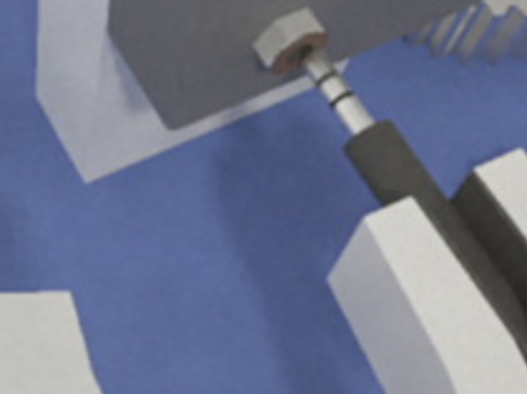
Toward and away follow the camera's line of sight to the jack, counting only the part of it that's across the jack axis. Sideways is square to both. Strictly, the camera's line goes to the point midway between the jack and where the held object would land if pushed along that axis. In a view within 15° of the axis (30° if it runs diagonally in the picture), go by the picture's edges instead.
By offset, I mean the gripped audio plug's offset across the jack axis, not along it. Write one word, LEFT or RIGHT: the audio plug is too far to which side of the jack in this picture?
RIGHT

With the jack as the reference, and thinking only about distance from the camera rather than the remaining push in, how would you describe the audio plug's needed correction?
Closer to the camera

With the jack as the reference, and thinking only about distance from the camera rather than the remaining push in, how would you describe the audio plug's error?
Further from the camera than the target
